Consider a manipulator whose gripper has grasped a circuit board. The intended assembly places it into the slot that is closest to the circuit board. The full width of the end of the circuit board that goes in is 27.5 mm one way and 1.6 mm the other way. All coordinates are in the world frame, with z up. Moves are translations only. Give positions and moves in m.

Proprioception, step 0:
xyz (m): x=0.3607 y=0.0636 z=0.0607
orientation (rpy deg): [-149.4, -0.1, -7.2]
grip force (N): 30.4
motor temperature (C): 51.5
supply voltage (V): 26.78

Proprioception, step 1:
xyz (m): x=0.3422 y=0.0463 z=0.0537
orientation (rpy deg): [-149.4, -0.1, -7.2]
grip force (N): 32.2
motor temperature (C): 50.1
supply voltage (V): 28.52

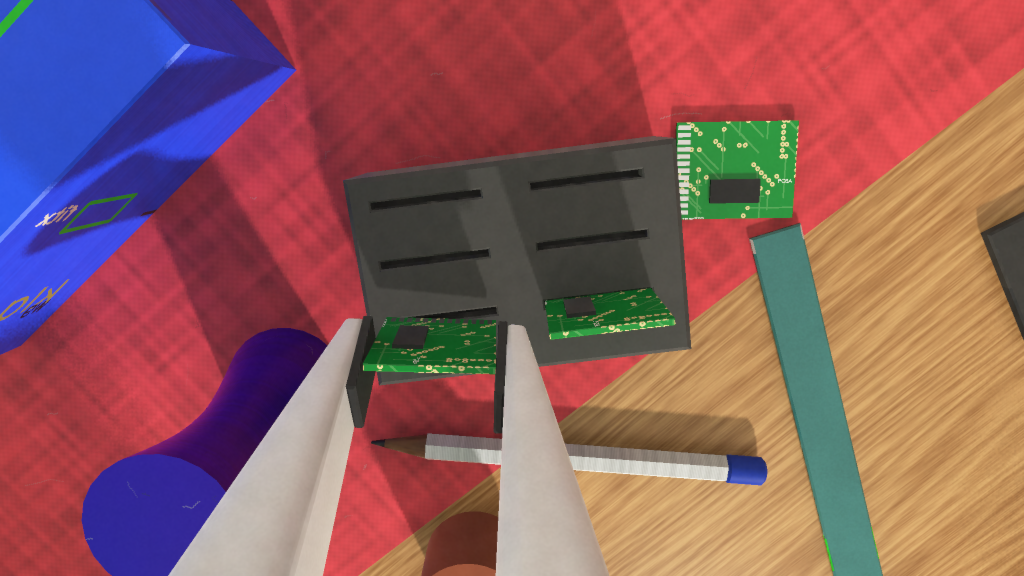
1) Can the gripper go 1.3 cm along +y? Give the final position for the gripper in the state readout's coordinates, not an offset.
x=0.3422 y=0.0593 z=0.0537
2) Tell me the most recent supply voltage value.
28.52 V
